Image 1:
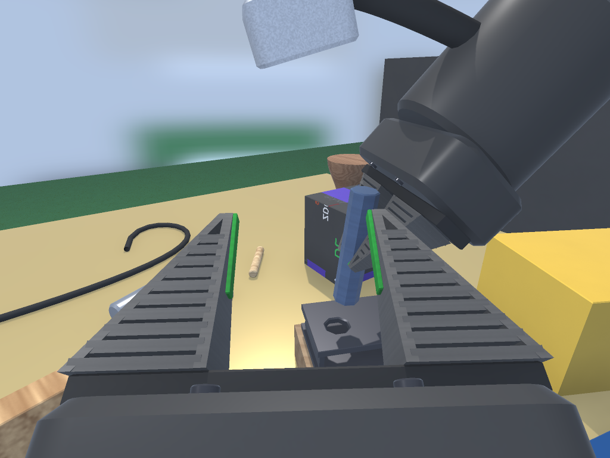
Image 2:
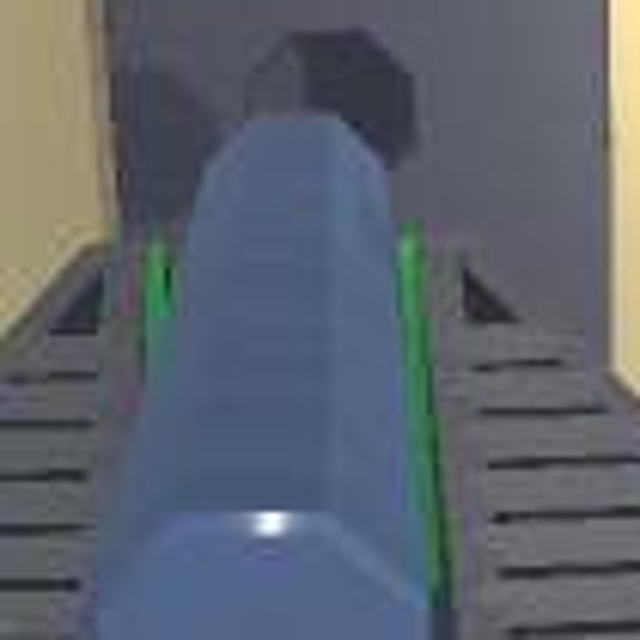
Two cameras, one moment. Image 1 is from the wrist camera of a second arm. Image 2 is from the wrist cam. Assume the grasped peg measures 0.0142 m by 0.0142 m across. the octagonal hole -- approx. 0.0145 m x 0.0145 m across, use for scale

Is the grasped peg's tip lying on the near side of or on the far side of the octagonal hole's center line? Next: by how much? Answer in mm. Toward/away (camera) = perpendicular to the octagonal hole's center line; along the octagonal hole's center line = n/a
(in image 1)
2 mm to the near side
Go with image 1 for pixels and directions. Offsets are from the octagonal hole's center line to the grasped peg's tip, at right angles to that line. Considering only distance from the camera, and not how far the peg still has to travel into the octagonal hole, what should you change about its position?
Move it farther from the camera
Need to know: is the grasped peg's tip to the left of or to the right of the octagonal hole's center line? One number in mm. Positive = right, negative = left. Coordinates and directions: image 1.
4
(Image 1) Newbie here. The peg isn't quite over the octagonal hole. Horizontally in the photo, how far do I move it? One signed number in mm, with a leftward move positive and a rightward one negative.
+4 mm
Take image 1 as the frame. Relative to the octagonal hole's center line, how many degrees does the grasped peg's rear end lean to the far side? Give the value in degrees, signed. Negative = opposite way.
-1
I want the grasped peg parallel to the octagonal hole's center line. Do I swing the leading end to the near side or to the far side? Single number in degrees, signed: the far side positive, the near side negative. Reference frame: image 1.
-1
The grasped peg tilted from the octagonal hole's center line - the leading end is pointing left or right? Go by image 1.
Left
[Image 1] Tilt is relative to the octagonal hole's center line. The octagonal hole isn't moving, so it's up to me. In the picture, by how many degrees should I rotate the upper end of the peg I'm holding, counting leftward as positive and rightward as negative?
6°
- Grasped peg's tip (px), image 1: [345, 298]
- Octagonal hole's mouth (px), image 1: [337, 325]
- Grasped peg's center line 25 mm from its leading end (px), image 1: [352, 262]
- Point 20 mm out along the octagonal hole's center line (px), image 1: [338, 298]
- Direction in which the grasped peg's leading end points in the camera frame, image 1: [-0.10, 0.91, 0.41]
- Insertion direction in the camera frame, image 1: [-0.01, 0.92, 0.39]
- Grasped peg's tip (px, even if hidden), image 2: [296, 196]
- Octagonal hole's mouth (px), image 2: [330, 115]
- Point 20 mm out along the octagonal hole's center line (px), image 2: [339, 152]
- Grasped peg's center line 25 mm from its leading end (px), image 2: [287, 305]
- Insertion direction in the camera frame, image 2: [-0.01, -0.27, 0.96]
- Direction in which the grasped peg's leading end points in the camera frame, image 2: [0.03, -0.36, 0.93]
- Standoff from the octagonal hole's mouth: 21 mm
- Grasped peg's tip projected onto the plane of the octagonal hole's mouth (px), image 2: [292, 150]
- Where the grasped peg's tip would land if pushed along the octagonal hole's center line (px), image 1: [343, 328]
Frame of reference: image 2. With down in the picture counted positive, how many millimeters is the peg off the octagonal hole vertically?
3 mm
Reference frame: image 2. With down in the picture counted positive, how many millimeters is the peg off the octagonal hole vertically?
3 mm
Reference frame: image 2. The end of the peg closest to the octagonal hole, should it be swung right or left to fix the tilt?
It should be swung left.
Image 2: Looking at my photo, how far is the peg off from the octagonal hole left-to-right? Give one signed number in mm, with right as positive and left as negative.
-3 mm
